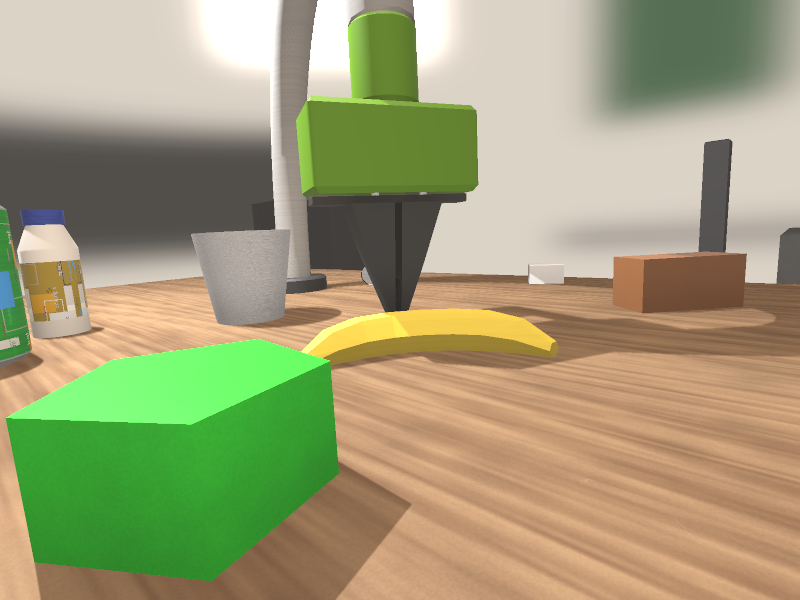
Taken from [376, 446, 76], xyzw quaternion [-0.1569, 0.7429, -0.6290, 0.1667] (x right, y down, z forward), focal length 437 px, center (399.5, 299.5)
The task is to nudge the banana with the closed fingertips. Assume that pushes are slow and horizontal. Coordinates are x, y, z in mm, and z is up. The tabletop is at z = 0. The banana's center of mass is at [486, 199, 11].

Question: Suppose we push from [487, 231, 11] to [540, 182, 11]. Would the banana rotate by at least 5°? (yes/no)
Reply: yes

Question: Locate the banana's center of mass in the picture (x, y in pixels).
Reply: [423, 334]
